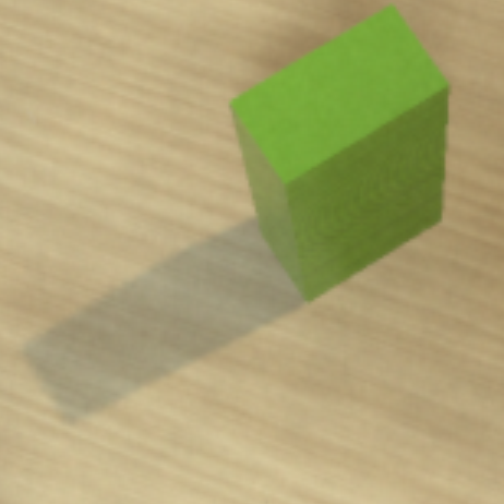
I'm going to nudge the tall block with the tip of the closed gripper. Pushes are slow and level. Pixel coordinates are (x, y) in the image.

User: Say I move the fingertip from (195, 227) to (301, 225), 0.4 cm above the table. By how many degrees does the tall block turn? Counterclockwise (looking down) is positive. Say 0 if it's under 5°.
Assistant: 0
